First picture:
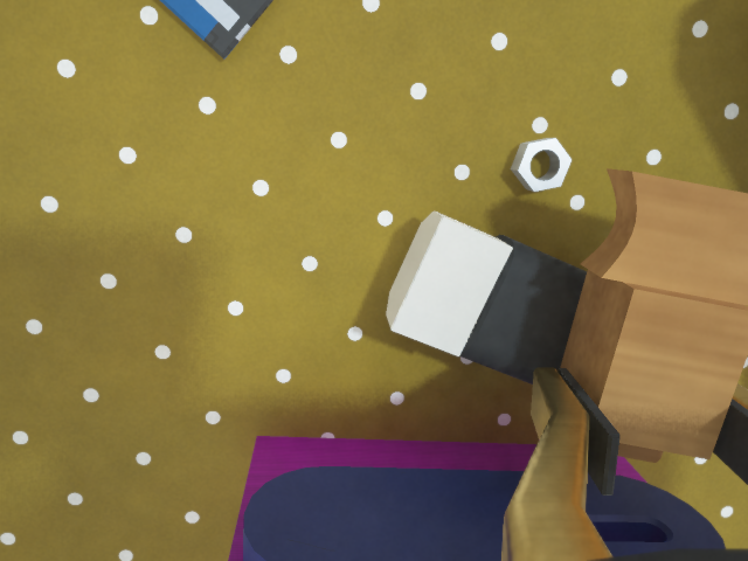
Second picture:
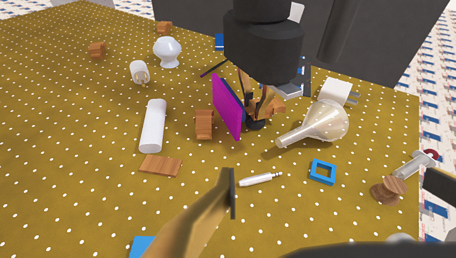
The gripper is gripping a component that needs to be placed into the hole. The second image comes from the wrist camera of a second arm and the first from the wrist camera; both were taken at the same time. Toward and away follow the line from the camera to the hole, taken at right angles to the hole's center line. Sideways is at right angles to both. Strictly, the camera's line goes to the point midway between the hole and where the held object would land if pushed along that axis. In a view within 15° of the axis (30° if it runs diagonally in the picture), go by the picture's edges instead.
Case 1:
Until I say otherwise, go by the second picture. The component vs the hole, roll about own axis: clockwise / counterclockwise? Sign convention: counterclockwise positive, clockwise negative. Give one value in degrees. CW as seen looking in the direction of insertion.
-7.1
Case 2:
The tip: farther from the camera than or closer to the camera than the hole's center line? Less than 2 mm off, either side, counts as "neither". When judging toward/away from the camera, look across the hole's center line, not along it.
farther
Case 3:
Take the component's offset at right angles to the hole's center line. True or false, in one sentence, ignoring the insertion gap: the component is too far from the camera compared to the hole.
True, it is too far from the camera.
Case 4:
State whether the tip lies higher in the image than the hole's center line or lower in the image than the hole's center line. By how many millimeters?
6.7 mm lower
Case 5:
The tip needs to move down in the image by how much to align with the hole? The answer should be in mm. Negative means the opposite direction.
-6.7
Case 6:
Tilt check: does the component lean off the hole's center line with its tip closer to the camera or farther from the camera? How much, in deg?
4.2 deg farther
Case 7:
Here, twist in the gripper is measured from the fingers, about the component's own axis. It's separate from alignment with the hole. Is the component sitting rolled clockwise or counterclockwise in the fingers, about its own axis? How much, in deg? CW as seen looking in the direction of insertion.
2.1 deg clockwise
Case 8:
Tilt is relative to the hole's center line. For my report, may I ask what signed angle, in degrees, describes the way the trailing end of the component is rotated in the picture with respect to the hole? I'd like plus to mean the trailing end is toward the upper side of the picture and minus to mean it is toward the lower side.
-3.8°
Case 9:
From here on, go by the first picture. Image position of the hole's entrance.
(616, 527)
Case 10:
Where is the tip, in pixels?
(614, 451)
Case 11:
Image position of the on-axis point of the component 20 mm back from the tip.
(647, 348)
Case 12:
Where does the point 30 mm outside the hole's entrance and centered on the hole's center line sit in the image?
(652, 365)
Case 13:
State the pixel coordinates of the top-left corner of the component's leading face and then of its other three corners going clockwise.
(571, 438), (651, 453), (660, 463), (576, 448)
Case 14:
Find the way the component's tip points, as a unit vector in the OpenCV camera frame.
[-0.18, 0.96, 0.23]
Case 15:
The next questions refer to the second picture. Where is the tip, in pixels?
(246, 111)
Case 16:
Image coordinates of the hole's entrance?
(239, 107)
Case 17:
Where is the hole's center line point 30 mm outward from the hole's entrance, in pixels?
(260, 102)
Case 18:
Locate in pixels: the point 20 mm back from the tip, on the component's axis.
(261, 108)
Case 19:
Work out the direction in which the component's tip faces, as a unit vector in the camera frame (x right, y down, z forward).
[-0.95, 0.19, -0.23]
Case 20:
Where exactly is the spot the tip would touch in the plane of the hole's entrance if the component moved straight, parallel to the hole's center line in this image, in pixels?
(239, 112)
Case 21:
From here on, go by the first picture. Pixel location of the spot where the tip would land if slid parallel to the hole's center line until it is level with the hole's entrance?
(604, 499)
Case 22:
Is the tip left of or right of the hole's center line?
left
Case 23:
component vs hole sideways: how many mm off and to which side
2.8 mm, left
